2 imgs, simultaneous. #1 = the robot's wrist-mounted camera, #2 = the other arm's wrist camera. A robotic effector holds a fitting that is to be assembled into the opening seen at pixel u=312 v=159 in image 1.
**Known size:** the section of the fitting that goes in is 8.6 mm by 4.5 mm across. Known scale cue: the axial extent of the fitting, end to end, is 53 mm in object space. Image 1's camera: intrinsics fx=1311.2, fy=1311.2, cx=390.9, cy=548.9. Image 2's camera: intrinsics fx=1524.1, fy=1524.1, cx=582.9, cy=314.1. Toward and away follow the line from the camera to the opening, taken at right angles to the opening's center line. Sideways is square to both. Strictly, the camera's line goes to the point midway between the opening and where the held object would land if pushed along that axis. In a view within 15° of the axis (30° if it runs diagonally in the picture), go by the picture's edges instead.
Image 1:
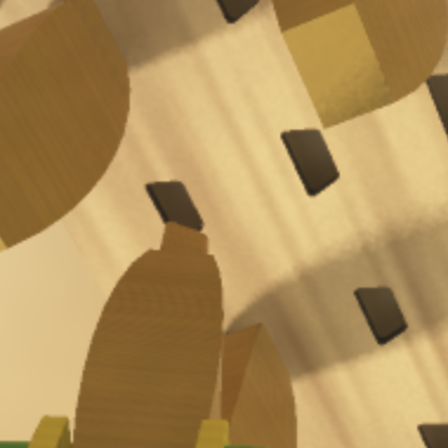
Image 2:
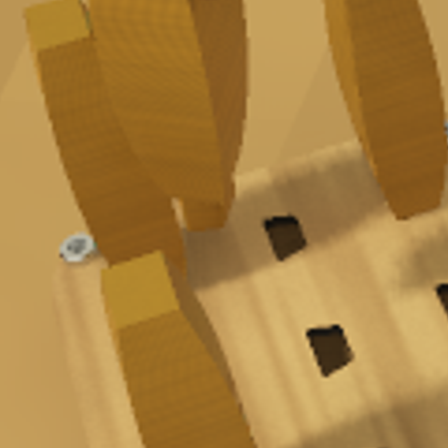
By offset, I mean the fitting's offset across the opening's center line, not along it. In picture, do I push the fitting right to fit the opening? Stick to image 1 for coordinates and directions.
Yes

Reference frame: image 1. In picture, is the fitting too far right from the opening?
No

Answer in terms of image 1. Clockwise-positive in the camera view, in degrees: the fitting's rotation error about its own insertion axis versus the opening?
29°

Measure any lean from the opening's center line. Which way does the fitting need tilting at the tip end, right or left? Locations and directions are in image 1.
Right

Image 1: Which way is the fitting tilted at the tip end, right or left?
Left
